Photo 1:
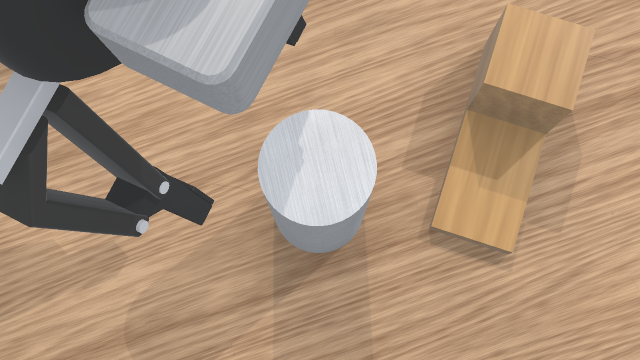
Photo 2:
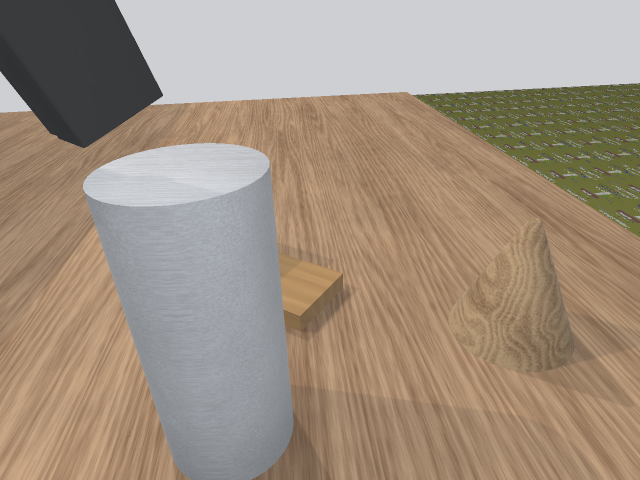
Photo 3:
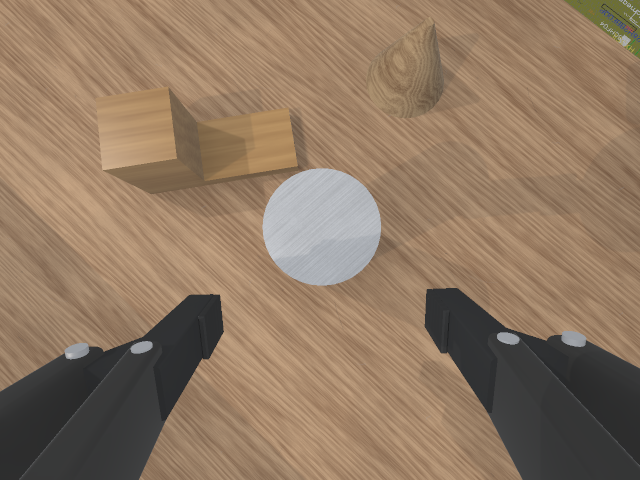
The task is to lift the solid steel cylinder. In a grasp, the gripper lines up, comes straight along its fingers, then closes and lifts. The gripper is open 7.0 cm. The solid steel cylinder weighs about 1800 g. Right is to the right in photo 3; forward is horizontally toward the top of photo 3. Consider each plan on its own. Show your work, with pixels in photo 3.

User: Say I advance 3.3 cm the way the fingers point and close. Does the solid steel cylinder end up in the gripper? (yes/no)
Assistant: Open fingertips: [242, 279] and [402, 275]
Their height above the table: 11.0 cm
Way in: clear.
The fingers overlap it by 0.5 cm from their tips.
They meet a corner or a slope.
That's too steep for friction to hold.
Answer: no

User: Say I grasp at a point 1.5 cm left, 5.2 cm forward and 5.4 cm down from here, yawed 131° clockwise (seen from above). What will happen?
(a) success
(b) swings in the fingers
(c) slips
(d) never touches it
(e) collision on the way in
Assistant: Open fingertips: [249, 250] and [336, 147]
Their height above the table: 8.7 cm
Way in: clear.
The fingers overlap it by 2.6 cm from their tips.
They meet a corner or a slope.
That's too steep for friction to hold.
Answer: c
